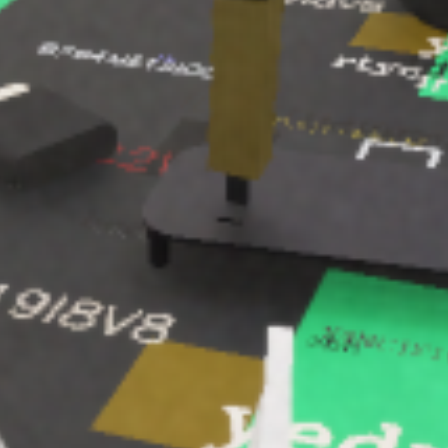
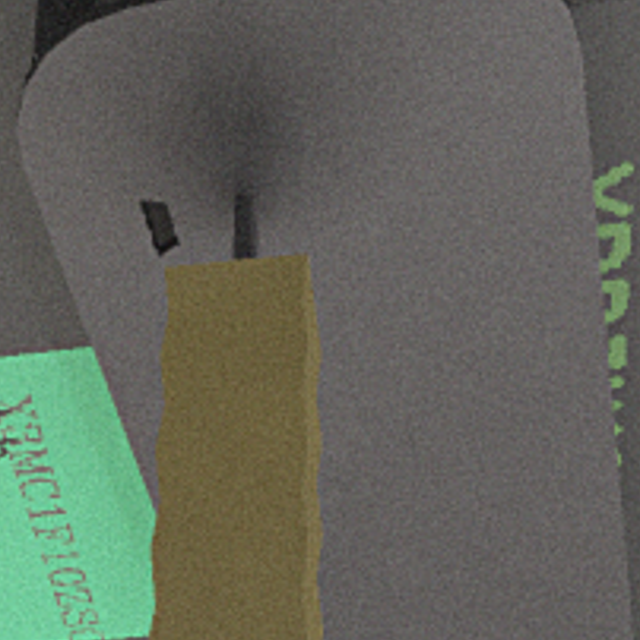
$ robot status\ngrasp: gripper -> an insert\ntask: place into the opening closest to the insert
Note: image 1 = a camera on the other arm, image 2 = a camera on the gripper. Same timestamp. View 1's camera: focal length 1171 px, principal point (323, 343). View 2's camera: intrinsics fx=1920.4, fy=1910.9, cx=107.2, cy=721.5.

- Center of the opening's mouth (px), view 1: (229, 220)
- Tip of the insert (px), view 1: (237, 202)
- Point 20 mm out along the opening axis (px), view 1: (226, 145)
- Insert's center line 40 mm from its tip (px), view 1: (246, 52)
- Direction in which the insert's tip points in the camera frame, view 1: [-0.09, 0.75, 0.65]
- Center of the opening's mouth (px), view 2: (160, 227)
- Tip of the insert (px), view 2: (247, 214)
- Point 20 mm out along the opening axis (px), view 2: (157, 386)
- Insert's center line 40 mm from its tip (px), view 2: (239, 589)
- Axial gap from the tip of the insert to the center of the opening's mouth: 0.4 mm
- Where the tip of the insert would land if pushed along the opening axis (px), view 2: (247, 211)
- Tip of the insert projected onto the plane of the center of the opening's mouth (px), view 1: (237, 203)

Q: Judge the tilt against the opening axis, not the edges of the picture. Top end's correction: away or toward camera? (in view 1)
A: away

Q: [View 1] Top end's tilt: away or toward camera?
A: toward

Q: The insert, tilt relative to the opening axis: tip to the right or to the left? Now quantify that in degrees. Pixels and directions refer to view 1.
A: Left, 4°

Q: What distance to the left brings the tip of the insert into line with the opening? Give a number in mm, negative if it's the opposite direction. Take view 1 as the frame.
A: 2.2

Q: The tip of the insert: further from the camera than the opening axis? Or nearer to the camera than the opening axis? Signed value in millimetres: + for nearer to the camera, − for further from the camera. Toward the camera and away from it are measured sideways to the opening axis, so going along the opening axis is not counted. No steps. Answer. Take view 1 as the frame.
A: -7.5

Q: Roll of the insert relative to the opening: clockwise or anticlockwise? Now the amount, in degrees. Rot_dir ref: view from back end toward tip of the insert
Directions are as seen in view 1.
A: Clockwise, 5°

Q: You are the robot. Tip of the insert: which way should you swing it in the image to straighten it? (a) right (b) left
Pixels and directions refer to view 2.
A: b

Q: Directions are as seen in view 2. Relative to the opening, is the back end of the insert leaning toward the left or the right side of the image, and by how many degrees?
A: Toward the left side, 2 degrees
